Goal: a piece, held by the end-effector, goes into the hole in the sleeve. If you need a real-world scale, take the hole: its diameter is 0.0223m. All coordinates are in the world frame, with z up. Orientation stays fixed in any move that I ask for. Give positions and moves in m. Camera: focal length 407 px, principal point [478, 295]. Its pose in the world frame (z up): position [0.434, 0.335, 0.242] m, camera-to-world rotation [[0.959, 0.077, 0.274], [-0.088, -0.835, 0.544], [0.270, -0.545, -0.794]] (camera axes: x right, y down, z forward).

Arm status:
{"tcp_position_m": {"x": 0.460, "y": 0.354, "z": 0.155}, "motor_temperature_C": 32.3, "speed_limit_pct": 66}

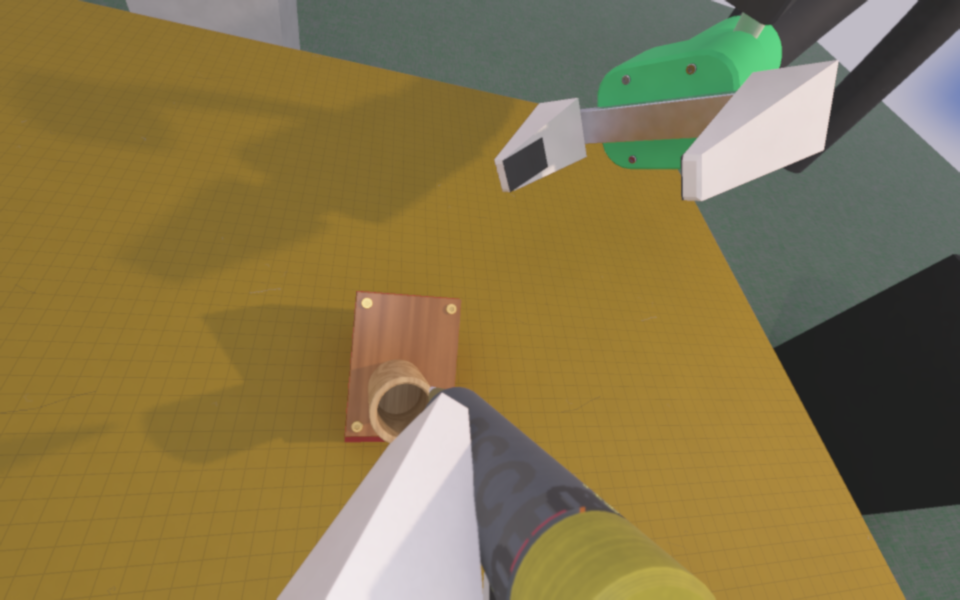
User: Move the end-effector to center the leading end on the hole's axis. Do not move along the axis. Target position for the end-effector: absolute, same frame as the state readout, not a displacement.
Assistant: {"x": 0.453, "y": 0.343, "z": 0.147}
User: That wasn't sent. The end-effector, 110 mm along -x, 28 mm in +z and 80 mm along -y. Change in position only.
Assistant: {"x": -0.110, "y": -0.080, "z": 0.028}
